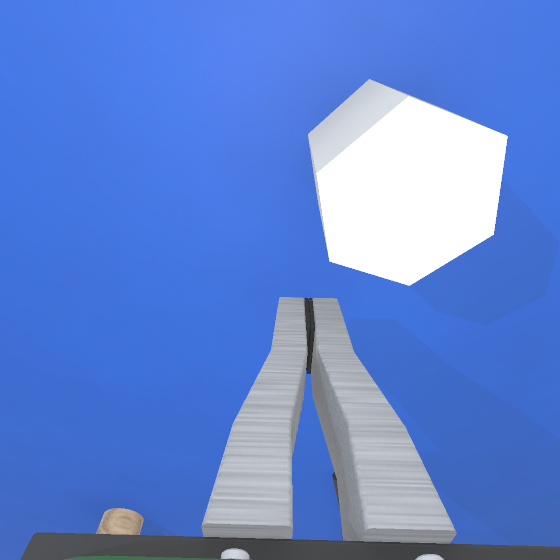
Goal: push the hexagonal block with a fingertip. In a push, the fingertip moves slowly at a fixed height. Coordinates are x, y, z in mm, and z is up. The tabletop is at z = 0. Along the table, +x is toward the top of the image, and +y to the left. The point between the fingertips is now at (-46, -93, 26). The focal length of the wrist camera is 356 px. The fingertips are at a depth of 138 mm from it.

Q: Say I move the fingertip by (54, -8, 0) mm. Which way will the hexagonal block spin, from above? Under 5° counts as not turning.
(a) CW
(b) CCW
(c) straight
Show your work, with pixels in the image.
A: The push goes from (306, 321) to (339, 186).
In the image, it goes mostly up.
The center of mass is at (388, 177). Projected to the push's height, it's at (391, 181).
The push's line passes left of the center of mass.
Pushing up, left of the center of mass, turns it clockwise.
Answer: a
